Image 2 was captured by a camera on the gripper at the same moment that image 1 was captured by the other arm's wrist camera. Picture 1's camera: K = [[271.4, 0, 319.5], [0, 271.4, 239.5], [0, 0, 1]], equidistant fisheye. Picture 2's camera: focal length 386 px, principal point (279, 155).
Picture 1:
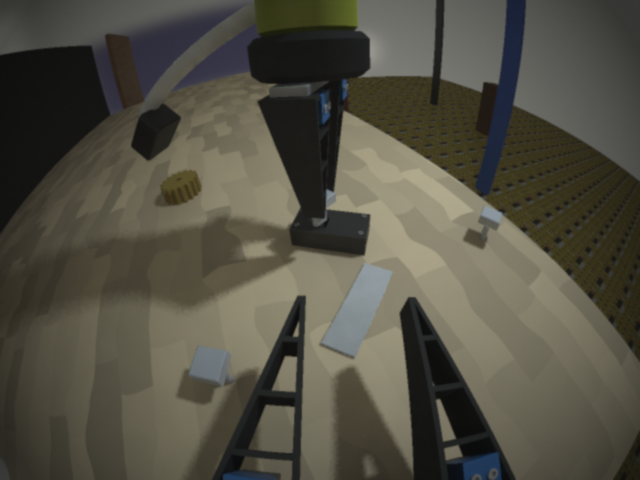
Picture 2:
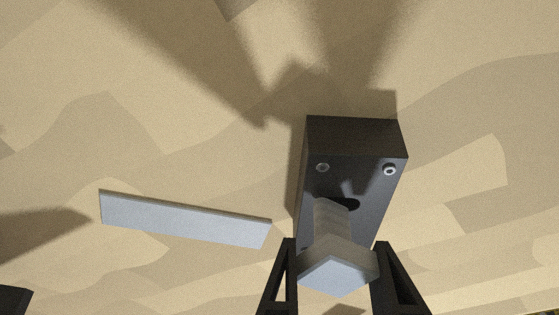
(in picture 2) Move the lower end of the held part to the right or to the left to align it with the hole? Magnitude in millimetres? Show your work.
Tip at (331, 206), hole at (337, 204)
Gap along the axis ≈ 2.8 mm
Pushed straight in, it lands at (330, 200)
Its miss has a component of 6.9 px to the left
Scale that way ≈ 2.63 px/mm
Offset = 6.9 / 2.63 = 2.6 mm
Answer: right, 2.6 mm
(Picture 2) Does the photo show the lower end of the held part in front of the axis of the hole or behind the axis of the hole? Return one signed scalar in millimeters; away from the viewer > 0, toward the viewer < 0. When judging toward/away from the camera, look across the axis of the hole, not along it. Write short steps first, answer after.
Picture 2: tip at (331, 206), hole at (337, 204)
Picture 1: tip at (319, 221), hole at (323, 222)
Let g be the gap along the axis, d the offset away from picture 2's camera, and s the offset to the right in picture 2
s ≈ -2.6 mm
In picture 2 it looks 0.7 mm out along the axis: 0.8 g + 0.6 d + 0.01 s = 0.7
In picture 1 it looks -2.8 mm across the axis (right is positive): 1.0 d + 0.07 s = -2.8
Solving: g = 2.9 mm, d = -2.6 mm
Answer: -2.6
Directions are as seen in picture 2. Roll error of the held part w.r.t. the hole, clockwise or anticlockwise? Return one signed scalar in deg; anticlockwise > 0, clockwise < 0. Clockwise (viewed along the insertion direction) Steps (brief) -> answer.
Across its tip, its midline runs from (315, 199) to (346, 213)
Matched to the hole, that would run from (311, 205) to (350, 208)
So it's rolled about 30° clockwise
Answer: -30
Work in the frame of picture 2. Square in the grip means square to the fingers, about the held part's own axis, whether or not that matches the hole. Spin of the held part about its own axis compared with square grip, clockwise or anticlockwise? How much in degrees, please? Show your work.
Across its tip, its midline runs from (315, 199) to (346, 213)
Square in the fingers, that would run from (311, 205) to (350, 208)
So it's rolled about 30° clockwise
Answer: clockwise, 30°
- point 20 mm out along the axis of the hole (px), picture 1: (321, 203)
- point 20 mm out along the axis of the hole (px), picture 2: (342, 250)
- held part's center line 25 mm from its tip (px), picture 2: (334, 267)
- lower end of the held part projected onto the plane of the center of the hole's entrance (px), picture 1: (320, 224)
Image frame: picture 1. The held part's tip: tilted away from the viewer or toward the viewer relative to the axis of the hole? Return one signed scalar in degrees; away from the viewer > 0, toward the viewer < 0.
1
